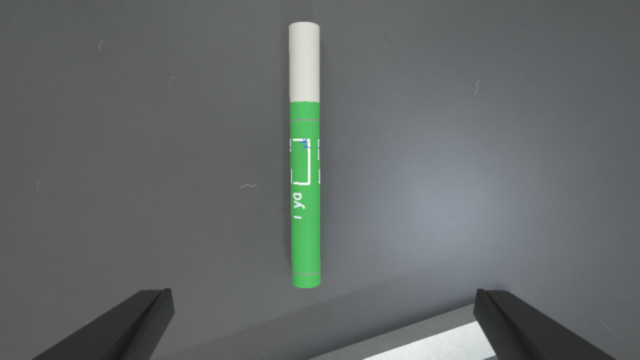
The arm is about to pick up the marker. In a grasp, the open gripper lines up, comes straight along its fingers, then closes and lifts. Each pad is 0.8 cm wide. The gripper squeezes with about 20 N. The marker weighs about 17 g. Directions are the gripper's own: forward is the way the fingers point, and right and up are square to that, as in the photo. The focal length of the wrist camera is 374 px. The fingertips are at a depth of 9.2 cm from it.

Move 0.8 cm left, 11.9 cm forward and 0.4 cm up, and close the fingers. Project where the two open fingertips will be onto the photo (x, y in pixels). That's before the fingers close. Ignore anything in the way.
(239, 154) and (375, 154)

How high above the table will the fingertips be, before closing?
1.0 cm

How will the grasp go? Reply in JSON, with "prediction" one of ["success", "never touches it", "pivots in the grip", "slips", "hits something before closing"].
{"prediction": "success"}
